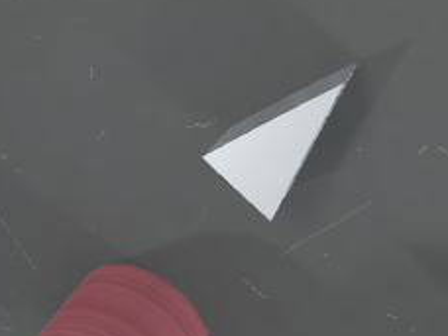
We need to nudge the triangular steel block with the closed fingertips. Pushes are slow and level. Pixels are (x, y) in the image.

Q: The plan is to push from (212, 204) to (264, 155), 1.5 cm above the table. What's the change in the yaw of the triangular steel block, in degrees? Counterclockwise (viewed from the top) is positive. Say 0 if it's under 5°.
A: 0
